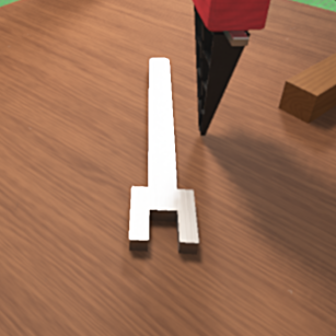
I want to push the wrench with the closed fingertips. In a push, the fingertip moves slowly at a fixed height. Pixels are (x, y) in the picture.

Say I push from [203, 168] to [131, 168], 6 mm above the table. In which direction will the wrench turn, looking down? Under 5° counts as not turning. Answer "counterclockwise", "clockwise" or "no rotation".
clockwise
